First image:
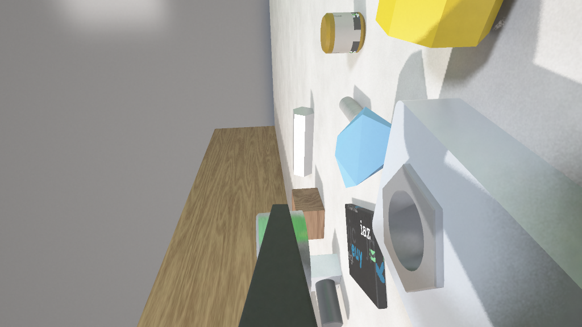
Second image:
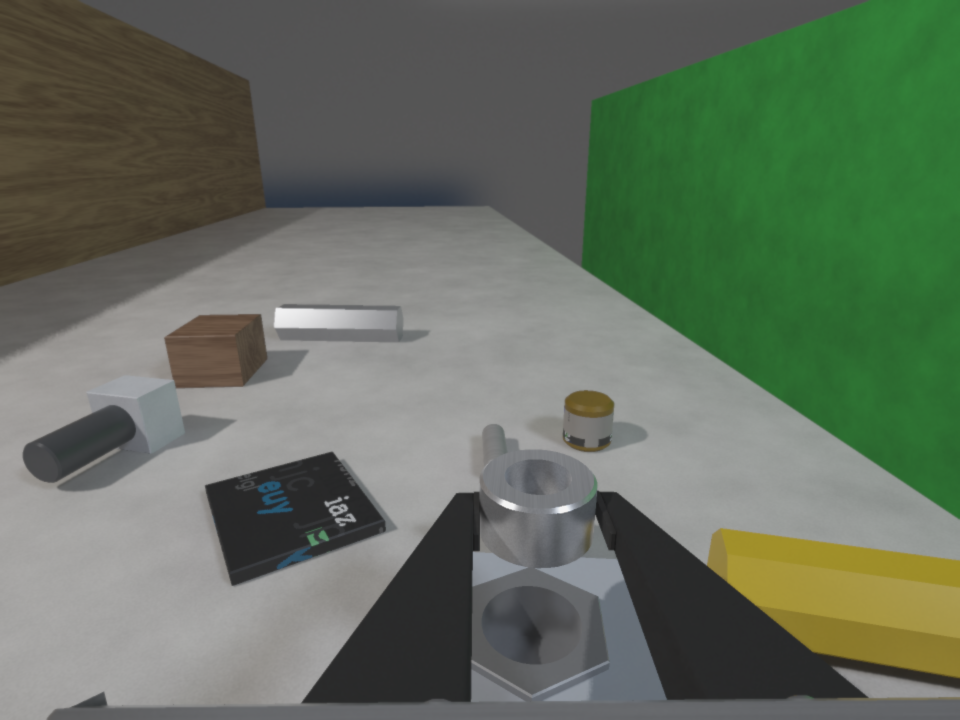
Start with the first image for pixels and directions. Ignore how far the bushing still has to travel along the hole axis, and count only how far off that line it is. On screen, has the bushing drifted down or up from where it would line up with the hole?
Down

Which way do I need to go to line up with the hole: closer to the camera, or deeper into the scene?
Deeper into the scene.

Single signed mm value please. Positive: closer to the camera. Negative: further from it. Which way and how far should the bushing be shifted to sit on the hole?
-4.2

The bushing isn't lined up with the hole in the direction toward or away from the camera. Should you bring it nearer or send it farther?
Farther
